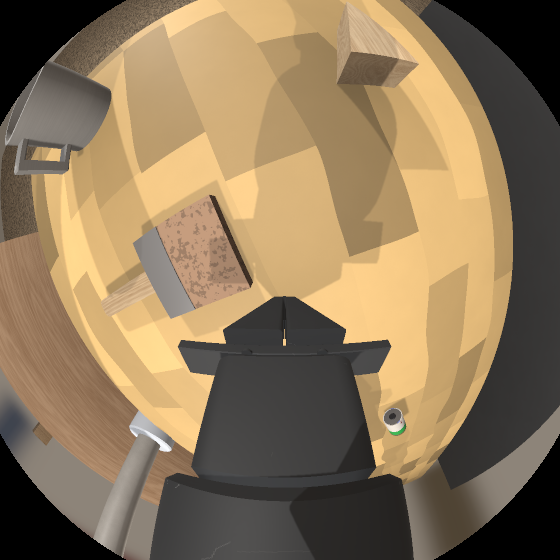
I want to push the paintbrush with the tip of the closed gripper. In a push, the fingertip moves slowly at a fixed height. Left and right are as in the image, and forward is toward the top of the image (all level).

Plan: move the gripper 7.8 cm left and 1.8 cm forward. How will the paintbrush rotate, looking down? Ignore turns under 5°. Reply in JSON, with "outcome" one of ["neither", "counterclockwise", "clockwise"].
{"outcome": "counterclockwise"}

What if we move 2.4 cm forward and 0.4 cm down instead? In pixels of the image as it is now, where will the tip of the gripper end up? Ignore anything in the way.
[284, 269]
